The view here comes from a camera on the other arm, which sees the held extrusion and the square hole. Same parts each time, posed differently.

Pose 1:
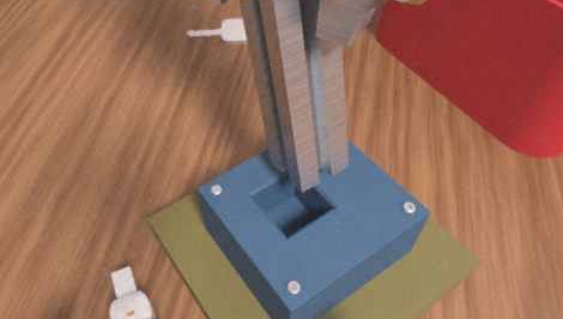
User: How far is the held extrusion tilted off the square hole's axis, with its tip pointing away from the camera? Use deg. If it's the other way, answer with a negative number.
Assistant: -8

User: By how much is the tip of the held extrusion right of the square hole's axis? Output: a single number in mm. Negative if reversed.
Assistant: 4.7

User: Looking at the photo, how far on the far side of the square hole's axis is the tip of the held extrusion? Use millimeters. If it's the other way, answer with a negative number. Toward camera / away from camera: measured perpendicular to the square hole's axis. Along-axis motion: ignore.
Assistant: 8.6

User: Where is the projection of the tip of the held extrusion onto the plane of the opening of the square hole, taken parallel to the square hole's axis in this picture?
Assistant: [306, 182]

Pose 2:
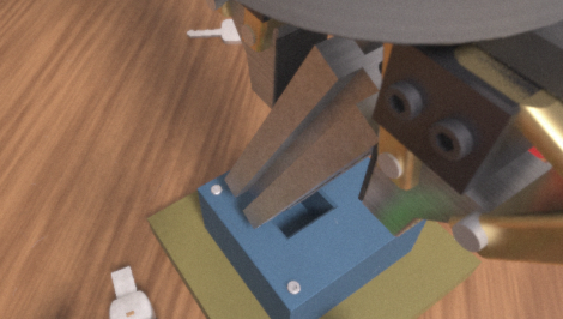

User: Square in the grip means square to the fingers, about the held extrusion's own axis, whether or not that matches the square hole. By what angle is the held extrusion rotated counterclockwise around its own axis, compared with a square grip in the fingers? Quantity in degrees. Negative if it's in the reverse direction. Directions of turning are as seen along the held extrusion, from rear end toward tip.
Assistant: 0

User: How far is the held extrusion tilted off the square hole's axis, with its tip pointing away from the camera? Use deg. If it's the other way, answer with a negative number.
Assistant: 19

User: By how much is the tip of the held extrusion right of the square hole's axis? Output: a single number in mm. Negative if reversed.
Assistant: -10.7

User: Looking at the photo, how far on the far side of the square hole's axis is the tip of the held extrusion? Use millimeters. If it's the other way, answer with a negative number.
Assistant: -4.4

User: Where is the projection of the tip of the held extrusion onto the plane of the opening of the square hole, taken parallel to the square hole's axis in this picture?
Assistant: [262, 208]
